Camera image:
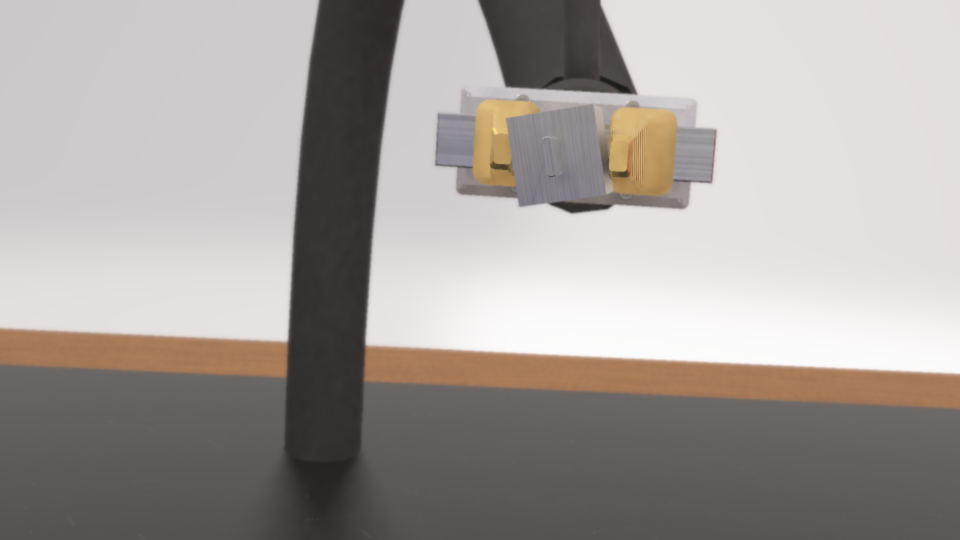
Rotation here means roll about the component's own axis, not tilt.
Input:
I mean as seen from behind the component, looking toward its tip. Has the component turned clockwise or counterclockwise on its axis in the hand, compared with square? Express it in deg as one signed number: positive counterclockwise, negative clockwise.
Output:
-12

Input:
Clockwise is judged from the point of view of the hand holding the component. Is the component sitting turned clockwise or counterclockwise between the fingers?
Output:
clockwise

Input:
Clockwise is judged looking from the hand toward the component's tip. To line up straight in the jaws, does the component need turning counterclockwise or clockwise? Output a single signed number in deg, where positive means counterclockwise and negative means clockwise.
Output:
+12

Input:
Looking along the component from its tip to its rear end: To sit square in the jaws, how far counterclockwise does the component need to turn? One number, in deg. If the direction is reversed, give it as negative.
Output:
-12
